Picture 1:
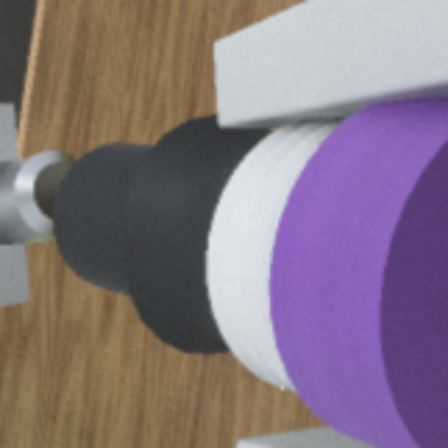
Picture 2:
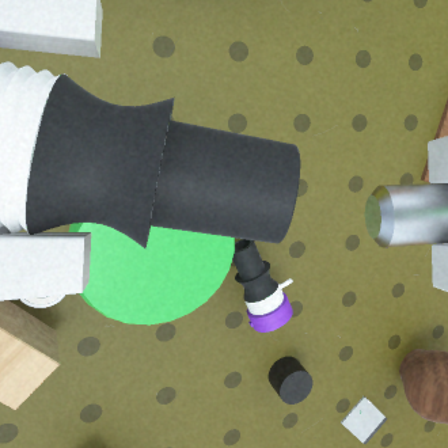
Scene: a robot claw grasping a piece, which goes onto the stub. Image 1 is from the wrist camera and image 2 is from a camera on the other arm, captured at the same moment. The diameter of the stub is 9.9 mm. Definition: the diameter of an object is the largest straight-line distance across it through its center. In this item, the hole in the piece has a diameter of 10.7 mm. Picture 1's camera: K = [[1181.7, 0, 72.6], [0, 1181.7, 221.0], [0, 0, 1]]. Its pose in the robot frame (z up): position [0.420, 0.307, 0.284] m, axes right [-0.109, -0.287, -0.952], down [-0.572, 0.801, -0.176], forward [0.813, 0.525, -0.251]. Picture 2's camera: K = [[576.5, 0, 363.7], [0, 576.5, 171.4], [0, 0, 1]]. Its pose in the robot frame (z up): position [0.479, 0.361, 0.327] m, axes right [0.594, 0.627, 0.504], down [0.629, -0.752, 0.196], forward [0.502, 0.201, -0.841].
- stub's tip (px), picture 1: (60, 192)
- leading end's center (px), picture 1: (116, 215)
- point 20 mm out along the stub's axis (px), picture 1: (145, 167)
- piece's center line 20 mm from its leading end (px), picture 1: (231, 237)
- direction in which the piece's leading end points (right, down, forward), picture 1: [-0.47, -0.10, 0.88]
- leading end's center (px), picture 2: (287, 194)
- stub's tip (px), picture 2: (372, 216)
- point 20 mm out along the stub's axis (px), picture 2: (245, 223)
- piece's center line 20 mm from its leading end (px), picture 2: (146, 170)
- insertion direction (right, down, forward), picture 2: [0.93, -0.02, 0.37]
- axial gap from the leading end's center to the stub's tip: 14 mm
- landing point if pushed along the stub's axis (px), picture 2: (372, 191)
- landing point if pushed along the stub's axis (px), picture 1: (60, 228)

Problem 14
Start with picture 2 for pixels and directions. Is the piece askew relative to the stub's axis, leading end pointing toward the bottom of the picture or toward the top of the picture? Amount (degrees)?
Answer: down, 11°

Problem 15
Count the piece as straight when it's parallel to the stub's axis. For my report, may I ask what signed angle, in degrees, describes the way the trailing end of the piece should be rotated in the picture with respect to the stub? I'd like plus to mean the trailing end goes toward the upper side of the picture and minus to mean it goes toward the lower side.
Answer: -11°

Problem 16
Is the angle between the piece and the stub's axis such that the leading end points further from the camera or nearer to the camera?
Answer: nearer

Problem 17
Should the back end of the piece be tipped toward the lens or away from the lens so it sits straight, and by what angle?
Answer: Toward the lens, 2°

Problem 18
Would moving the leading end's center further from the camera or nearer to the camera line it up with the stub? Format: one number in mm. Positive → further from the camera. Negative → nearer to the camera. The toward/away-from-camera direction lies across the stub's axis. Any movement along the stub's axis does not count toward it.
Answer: 0

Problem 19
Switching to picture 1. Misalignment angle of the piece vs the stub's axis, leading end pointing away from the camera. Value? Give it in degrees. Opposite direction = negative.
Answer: 0

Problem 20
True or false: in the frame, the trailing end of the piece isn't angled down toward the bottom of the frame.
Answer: False

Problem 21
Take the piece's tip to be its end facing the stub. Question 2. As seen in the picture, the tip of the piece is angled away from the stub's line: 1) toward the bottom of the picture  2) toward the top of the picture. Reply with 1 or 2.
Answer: 2
